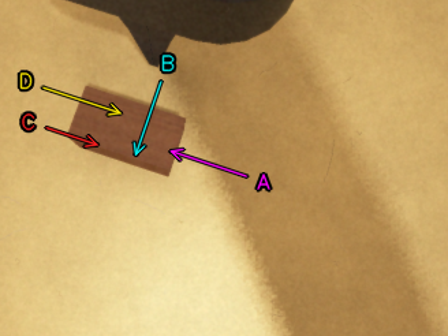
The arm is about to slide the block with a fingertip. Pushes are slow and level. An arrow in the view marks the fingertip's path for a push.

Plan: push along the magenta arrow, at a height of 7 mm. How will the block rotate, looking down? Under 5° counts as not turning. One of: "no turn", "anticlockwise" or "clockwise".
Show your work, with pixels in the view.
The push goes from (246, 176) to (171, 151).
In the view, it goes mostly left.
The center of mass is at (129, 133). Projected to the push's height, it's at (130, 137).
The push's line passes through the center of mass.
Pushing left, through the center of mass, slides it with almost no turn.
Answer: no turn
